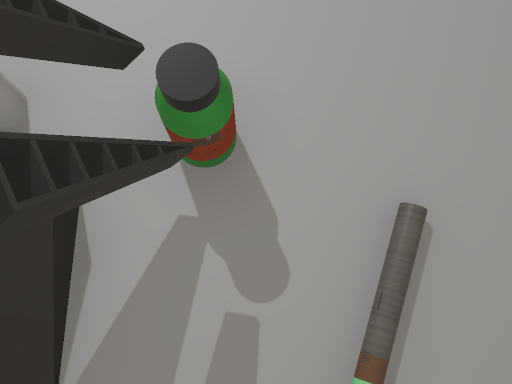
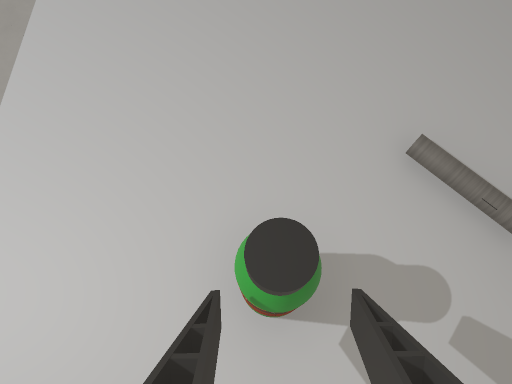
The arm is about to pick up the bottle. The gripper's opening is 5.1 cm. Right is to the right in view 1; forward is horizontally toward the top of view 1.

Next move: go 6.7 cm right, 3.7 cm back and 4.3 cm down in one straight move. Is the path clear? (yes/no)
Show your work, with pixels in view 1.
Path of the gripper's tip: [156, 105] to [294, 202]
Height above the table: 7.7 cm to 3.4 cm
After 1.5 cm, a finger hits the bottle at [170, 68].
Answer: no
